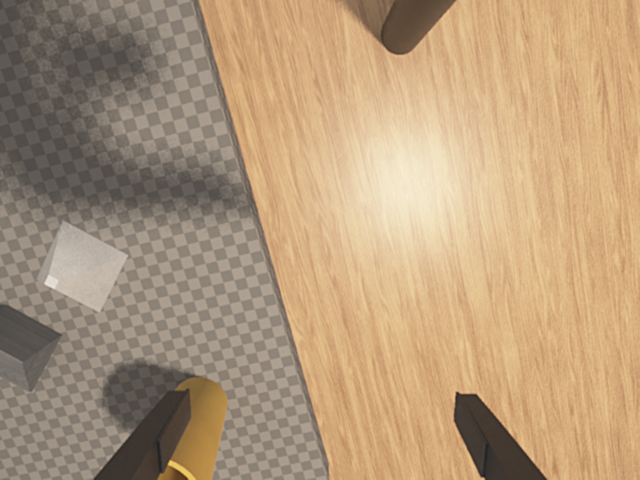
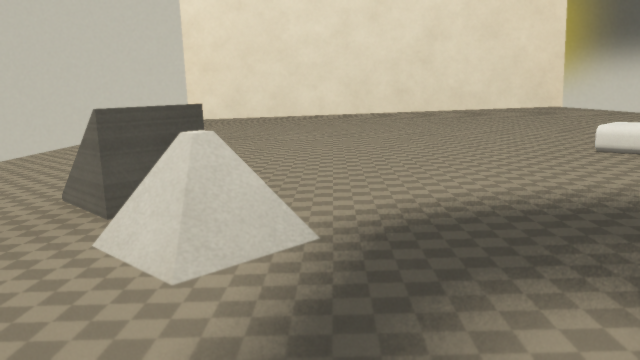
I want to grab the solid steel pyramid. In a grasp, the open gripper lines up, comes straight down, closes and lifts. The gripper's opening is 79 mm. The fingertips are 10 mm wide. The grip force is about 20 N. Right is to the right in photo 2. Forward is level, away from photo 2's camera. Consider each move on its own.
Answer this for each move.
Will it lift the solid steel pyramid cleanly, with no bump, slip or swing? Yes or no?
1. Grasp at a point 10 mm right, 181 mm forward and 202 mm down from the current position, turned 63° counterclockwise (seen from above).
No
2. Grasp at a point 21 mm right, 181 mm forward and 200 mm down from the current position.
No
